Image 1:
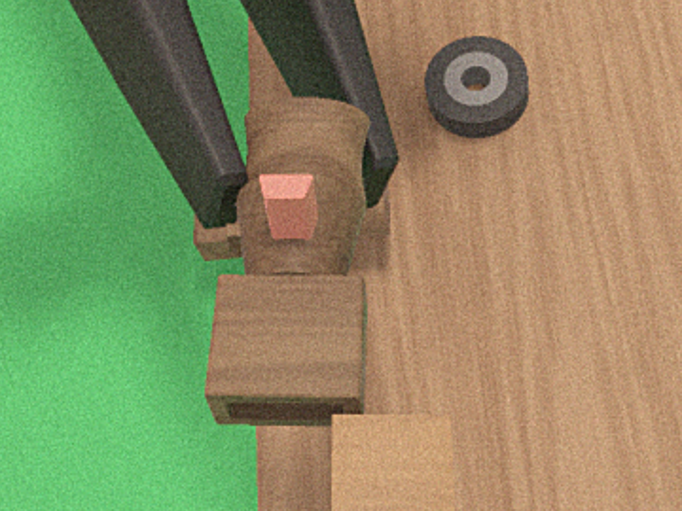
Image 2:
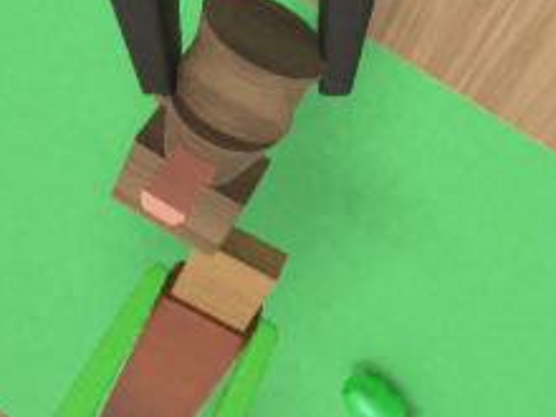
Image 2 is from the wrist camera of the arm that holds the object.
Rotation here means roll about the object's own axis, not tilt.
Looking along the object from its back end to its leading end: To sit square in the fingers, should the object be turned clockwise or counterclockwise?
Counterclockwise
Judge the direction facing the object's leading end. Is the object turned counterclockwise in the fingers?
Yes
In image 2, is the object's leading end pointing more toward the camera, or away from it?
Away
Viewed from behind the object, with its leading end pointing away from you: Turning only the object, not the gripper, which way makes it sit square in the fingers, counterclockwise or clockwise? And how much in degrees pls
Counterclockwise, 23°
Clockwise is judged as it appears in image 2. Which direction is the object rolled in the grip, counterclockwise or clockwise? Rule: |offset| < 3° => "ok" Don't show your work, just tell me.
Clockwise
